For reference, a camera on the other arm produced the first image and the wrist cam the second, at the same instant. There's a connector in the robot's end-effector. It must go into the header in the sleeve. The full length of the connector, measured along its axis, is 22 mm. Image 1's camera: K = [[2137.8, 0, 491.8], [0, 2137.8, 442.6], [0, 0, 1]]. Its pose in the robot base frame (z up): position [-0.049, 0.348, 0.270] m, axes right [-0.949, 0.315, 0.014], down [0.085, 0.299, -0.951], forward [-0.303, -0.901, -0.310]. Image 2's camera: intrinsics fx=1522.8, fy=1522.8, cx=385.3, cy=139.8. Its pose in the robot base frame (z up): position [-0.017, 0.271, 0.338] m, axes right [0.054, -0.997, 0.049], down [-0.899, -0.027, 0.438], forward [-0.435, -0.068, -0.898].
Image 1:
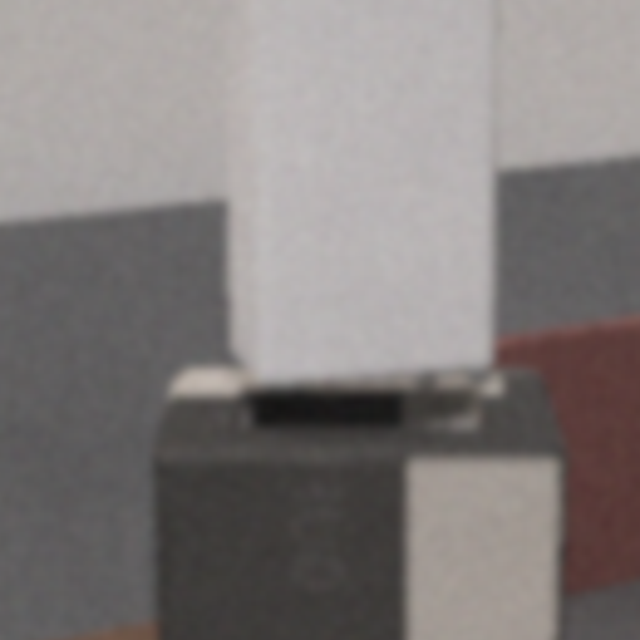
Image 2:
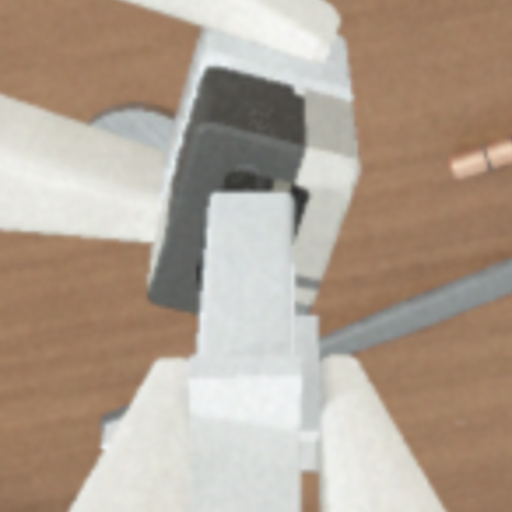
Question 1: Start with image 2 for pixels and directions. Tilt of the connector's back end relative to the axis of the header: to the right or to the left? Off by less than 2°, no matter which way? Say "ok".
ok
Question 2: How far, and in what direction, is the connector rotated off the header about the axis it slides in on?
16 degrees counterclockwise
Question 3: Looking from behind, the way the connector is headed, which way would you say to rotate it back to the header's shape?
Clockwise.
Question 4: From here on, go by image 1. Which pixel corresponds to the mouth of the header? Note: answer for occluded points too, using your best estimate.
[360, 405]
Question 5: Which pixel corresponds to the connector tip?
[360, 362]
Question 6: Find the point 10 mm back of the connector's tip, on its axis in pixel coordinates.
[360, 99]
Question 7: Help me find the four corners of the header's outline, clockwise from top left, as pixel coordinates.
[240, 385], [480, 385], [488, 427], [231, 427]
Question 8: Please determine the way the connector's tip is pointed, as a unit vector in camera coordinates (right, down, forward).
[-0.02, 0.96, 0.29]
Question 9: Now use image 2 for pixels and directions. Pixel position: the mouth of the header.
[251, 236]
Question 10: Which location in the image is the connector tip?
[251, 248]
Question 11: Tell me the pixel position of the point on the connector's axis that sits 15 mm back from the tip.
[247, 377]
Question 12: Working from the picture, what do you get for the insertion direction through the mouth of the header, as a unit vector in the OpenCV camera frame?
[-0.07, -0.45, 0.89]
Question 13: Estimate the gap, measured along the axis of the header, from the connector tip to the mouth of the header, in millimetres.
1.7
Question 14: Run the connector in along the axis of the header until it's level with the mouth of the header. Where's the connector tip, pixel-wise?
[251, 236]
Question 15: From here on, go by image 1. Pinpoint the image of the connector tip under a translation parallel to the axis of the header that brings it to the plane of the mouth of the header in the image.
[360, 405]
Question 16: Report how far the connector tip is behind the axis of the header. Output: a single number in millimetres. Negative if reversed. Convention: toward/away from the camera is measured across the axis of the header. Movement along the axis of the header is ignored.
0.0
